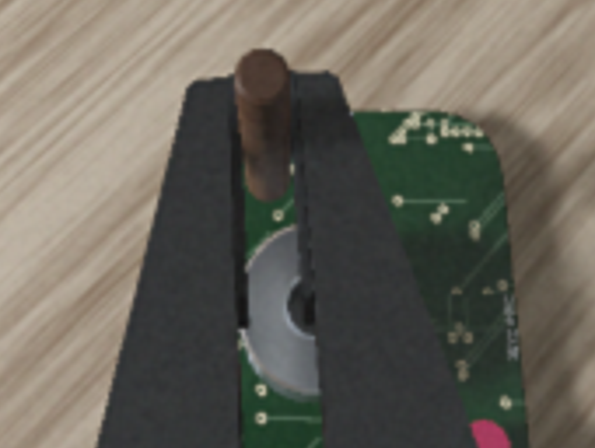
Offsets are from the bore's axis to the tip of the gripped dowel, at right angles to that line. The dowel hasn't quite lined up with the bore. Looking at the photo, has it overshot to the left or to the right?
It has overshot to the left.

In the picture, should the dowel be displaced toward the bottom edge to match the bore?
Yes

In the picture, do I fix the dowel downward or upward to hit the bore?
Fix it downward in the picture.
